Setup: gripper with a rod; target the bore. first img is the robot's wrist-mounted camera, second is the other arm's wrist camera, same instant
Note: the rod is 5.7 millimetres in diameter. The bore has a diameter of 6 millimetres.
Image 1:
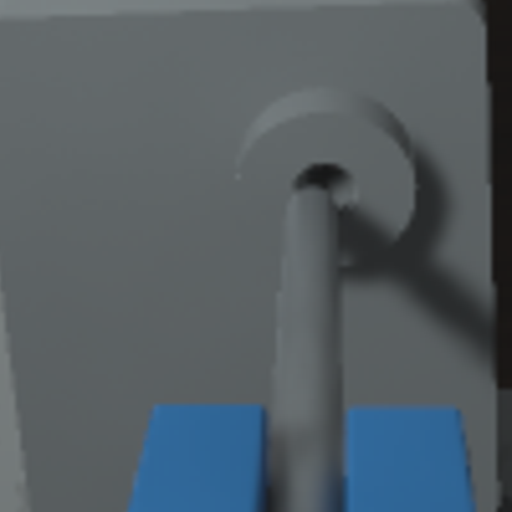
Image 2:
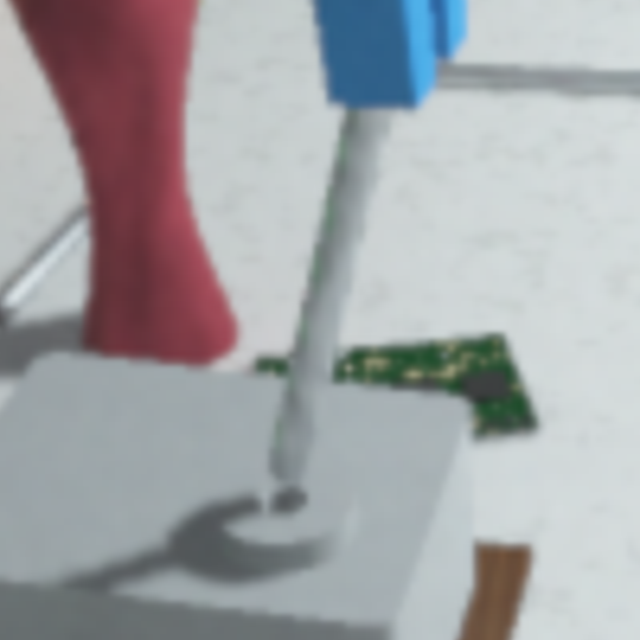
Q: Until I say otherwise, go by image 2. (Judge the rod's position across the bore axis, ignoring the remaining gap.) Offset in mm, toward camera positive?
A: -1.3 mm
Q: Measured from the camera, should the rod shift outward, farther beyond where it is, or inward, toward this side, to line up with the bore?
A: Inward
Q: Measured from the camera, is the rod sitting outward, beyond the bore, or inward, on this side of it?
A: Outward
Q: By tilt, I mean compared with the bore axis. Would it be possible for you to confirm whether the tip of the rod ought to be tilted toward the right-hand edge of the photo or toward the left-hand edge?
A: It ought to be tilted toward the right-hand edge.
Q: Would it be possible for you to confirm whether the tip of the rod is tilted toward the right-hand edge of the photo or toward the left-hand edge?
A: It is tilted toward the left-hand edge.
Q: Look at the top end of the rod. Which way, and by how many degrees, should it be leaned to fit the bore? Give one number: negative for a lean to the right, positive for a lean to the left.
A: +15°
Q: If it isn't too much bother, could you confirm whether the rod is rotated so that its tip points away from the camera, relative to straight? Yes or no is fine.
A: Yes
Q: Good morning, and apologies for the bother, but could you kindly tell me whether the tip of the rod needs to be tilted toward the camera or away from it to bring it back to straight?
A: Toward
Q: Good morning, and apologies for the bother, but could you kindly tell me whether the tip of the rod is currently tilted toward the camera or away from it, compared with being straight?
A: Away
